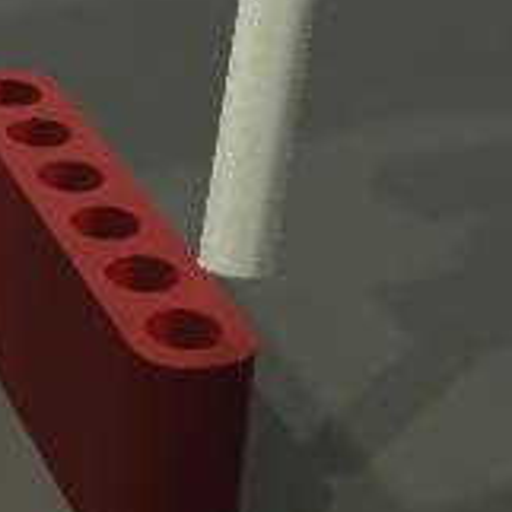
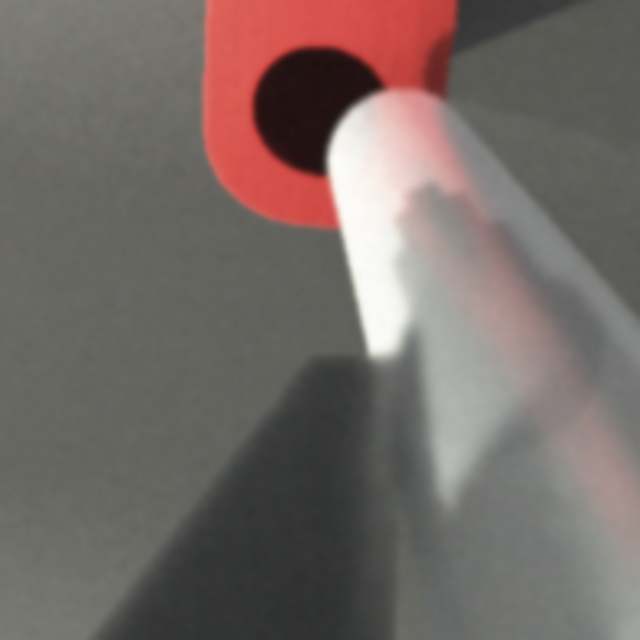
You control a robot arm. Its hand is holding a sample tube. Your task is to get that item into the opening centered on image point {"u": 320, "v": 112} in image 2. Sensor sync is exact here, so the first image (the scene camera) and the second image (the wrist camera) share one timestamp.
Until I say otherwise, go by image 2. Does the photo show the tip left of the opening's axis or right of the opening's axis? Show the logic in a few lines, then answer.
Tip at [401, 159], opening at [320, 112]
Gap along the axis ≈ 12.0 mm
Pushed straight in, it lands at [409, 119]
Its miss has a component of 86.9 px right
Scale that way ≈ 8.52 px/mm
Offset = 86.9 / 8.52 = 10.2 mm
Answer: right

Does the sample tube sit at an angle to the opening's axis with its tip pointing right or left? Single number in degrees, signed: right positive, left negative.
-7

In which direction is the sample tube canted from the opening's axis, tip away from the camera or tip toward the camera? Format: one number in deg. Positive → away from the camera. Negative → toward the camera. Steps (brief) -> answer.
Tip at [401, 159]
50 mm back along its center line: [475, 305]
If it were straight, that would be at [348, 432]
The difference has a component of 143.1 px toward the camera
At about 12.25 px/mm, that's 143.1 / 12.25 = 11.7 mm
Its back end leans asin(11.7 / 50) = 14° that way, so its tip points away from the camera
Answer: +14
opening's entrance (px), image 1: [184, 329]
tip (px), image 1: [234, 272]
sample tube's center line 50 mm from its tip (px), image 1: [271, 39]
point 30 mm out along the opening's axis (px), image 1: [197, 200]
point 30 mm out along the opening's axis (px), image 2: [278, 223]
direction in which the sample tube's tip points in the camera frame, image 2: [-0.12, -0.18, 0.98]
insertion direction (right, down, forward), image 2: [0.06, -0.37, 0.93]
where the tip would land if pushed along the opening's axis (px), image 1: [229, 323]

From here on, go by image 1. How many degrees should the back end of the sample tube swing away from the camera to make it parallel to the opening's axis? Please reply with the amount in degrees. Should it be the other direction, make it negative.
-15

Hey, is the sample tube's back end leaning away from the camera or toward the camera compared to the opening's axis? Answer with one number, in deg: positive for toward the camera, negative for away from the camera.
-15
